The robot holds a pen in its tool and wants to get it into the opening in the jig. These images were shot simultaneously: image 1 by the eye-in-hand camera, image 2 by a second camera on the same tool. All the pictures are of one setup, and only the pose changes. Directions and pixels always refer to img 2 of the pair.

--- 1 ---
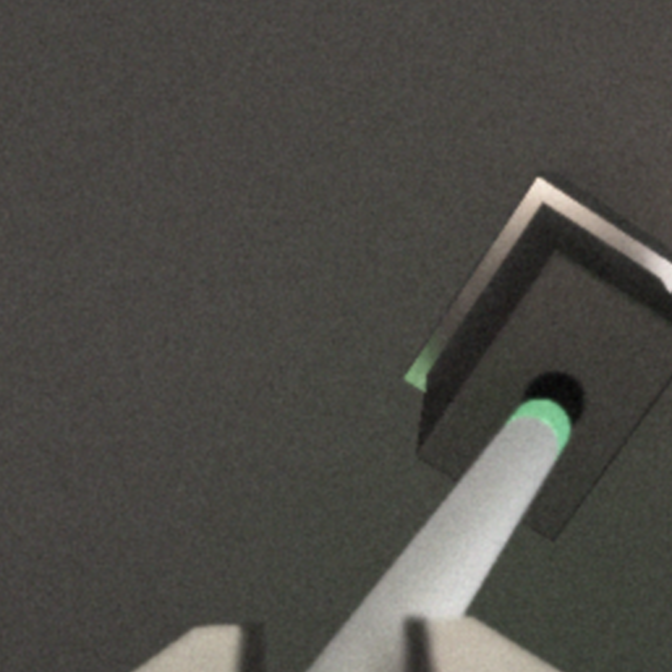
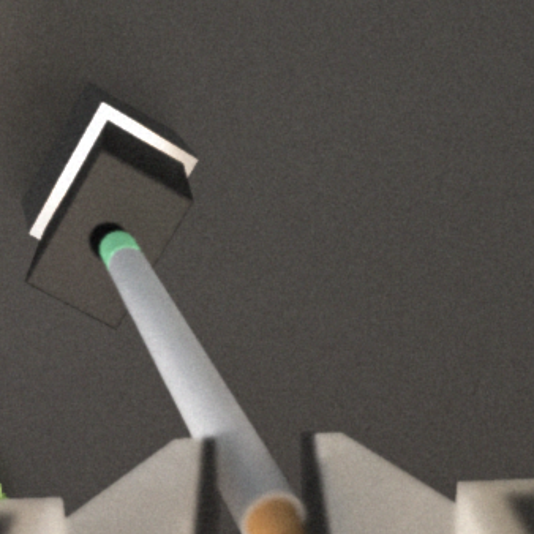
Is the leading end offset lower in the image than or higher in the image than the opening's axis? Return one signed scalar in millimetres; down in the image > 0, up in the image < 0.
-1
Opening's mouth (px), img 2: (108, 241)
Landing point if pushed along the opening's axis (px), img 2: (117, 237)

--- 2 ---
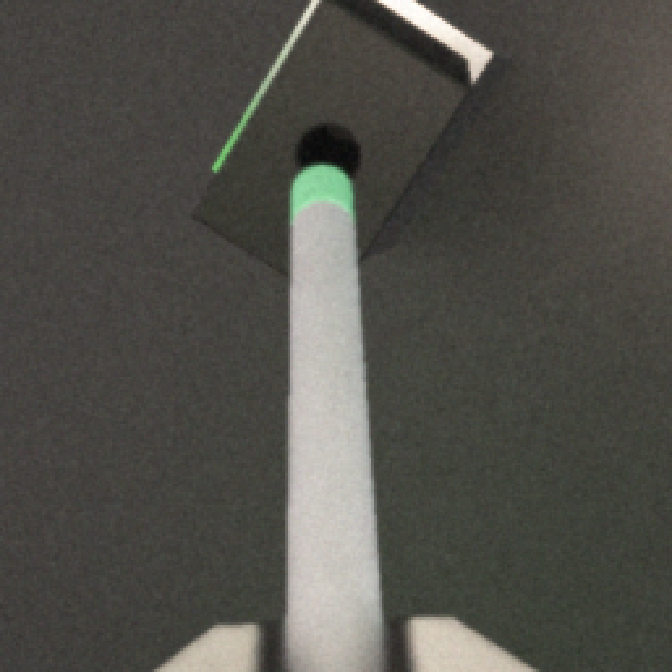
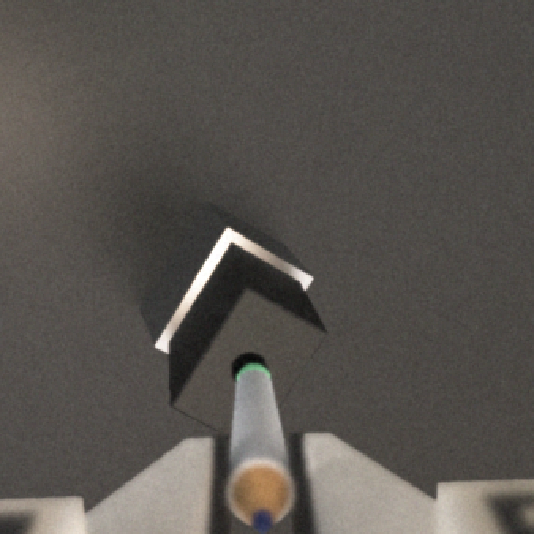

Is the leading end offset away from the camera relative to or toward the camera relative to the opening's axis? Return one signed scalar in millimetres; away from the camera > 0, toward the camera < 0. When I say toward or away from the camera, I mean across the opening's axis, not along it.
-2
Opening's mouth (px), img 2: (249, 370)
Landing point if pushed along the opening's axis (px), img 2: (248, 361)

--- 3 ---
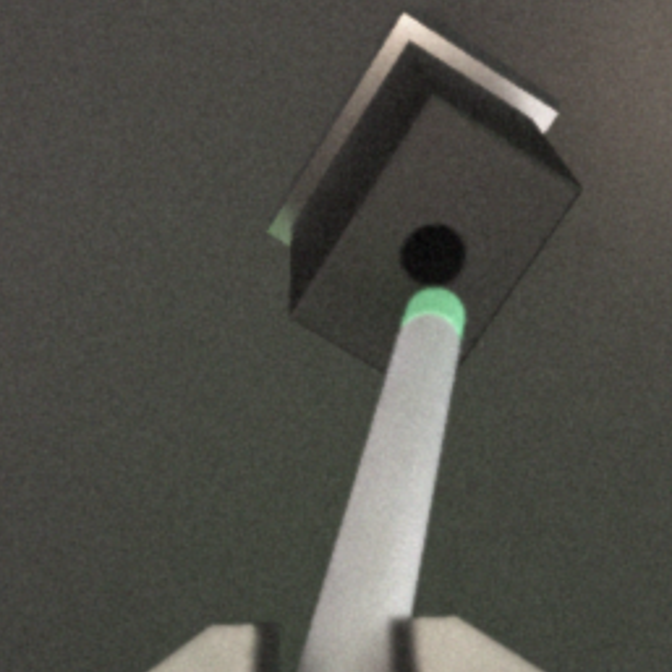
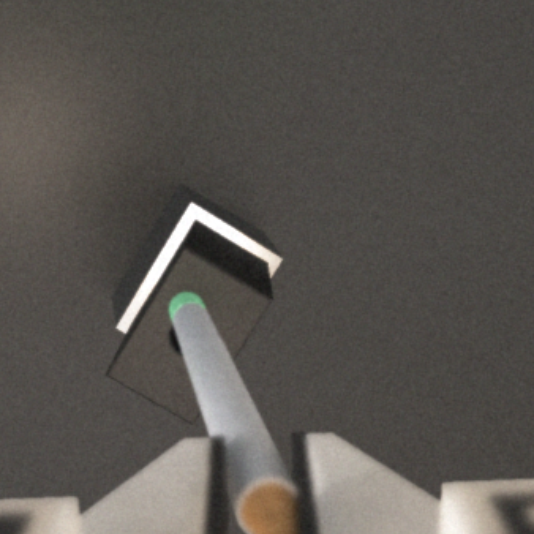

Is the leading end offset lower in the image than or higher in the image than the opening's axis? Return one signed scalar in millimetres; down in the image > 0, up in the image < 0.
-7
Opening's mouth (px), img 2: (188, 337)
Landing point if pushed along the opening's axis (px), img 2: (186, 306)

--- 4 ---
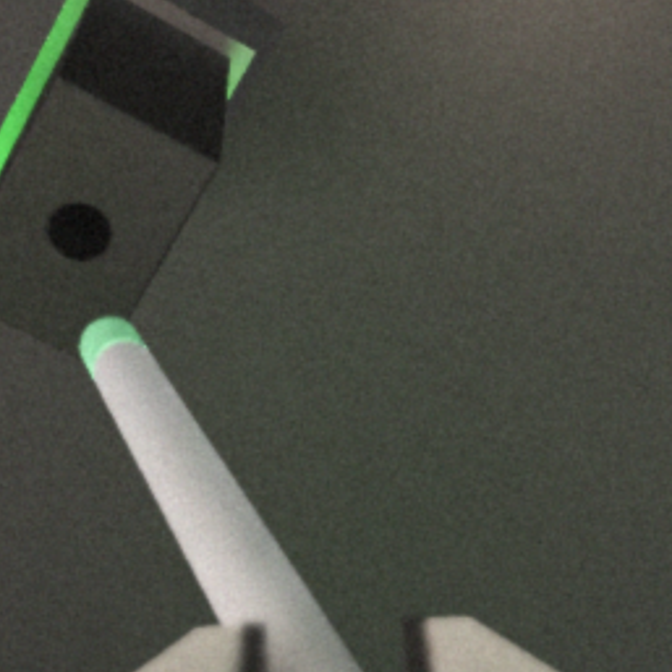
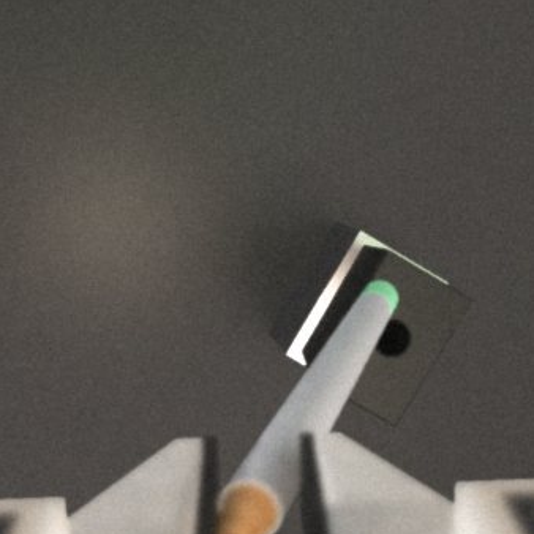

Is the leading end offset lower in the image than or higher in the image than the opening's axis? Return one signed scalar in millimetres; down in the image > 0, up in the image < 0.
-10
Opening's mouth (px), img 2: (392, 338)
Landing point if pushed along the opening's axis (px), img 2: (374, 292)
